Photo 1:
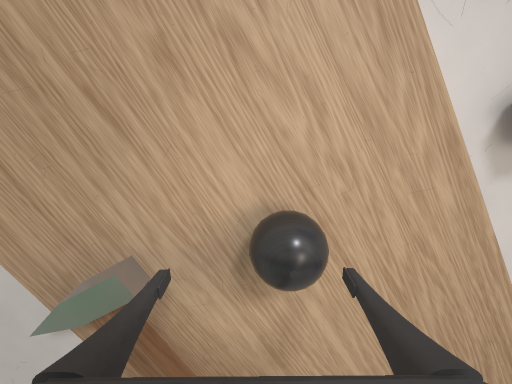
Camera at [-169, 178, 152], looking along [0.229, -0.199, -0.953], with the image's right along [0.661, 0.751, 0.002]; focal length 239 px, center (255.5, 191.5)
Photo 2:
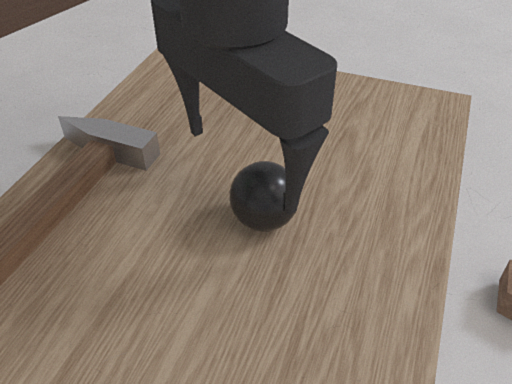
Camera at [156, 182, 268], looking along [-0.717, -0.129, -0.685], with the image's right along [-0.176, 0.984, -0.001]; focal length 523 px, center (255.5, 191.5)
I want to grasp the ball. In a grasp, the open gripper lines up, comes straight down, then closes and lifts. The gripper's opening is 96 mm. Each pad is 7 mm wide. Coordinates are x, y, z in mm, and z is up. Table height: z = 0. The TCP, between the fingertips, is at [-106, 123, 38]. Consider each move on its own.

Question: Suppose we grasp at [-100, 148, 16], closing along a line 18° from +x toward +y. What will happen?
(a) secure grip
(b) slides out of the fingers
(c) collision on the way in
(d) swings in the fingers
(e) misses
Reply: a

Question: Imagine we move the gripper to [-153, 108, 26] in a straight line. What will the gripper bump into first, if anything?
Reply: The ball

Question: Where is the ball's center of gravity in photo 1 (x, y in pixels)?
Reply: [288, 249]

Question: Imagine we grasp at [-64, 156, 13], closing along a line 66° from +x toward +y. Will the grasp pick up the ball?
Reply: No

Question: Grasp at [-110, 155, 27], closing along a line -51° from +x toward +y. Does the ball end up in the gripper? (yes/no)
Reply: yes

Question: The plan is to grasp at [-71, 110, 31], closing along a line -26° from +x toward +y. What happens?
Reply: A finger hits the ball on the way in.

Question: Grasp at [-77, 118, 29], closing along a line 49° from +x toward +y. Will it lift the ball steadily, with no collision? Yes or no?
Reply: No

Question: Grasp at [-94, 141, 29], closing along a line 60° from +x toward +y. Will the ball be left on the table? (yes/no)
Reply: no
